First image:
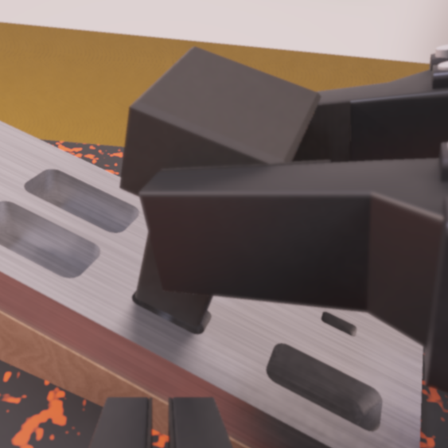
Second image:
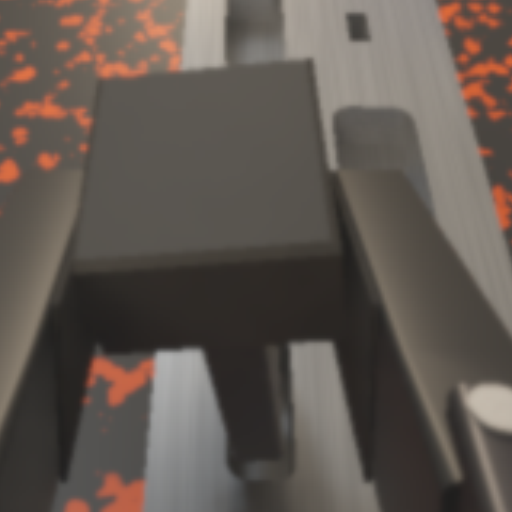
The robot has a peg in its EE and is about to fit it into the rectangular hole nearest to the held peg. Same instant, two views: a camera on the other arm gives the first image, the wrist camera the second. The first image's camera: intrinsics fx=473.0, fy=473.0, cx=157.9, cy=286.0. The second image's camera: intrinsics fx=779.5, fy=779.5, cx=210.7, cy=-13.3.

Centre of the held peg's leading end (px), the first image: (171, 302)
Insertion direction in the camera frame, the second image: [0.00, 0.77, 0.64]
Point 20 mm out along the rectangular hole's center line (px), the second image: (265, 347)
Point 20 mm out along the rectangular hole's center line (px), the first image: (189, 256)

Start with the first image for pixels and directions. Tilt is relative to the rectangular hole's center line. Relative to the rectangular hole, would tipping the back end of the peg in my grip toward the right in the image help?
Yes

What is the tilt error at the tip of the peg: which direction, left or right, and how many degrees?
Right, 2°

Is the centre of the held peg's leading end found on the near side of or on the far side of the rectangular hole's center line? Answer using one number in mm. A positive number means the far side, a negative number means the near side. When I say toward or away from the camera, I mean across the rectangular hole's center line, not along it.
-0.8

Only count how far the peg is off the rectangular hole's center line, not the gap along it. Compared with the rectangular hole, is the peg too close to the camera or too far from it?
Too close
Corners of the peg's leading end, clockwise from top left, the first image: (146, 278), (209, 307), (198, 328), (133, 297)
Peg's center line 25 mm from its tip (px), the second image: (239, 319)
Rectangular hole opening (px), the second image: (260, 402)
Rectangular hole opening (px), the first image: (171, 306)
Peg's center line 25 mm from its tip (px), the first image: (189, 243)
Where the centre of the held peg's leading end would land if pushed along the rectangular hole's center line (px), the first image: (169, 308)
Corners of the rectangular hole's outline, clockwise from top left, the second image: (227, 334), (290, 336), (297, 481), (225, 479)
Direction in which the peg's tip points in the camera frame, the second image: [0.13, 0.77, 0.62]
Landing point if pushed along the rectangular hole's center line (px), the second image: (254, 400)

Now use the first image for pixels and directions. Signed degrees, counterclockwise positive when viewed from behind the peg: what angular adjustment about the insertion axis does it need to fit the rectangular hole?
-2

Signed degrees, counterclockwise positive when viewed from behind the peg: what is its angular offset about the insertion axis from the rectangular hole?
+2
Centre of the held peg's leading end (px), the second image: (255, 394)

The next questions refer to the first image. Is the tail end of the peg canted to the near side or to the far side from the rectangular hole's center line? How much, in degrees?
7° to the near side
